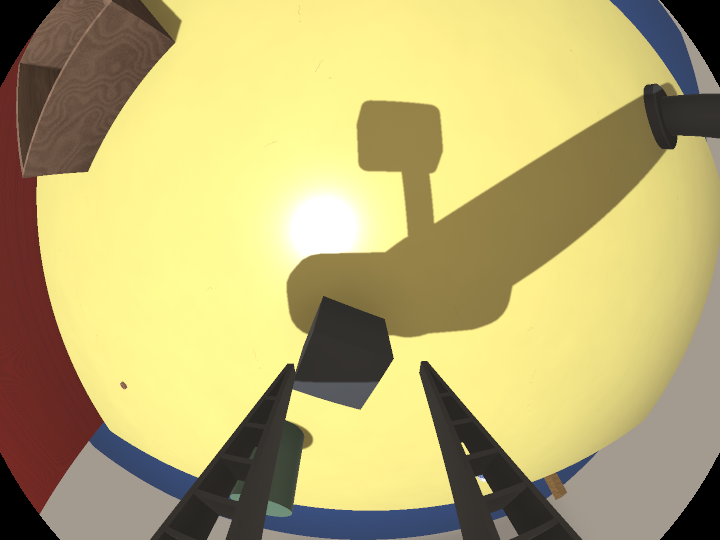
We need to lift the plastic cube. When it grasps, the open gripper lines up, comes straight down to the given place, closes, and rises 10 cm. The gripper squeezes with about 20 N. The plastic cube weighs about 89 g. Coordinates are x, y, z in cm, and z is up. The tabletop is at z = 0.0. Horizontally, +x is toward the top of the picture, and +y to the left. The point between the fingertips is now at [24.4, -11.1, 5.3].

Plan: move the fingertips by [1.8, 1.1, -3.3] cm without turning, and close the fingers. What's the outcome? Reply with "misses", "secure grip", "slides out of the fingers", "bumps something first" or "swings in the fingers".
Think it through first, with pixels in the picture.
Open fingertips: [284, 312] and [393, 311]
Their height above the table: 2.0 cm
Way in: clear.
The fingers overlap it by 2.6 cm from their tips.
They meet a corner or a slope.
That's too steep for friction to hold.
Answer: slides out of the fingers

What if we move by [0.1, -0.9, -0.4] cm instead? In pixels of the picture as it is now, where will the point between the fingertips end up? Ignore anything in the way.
[373, 363]

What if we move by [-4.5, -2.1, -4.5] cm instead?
[384, 375]
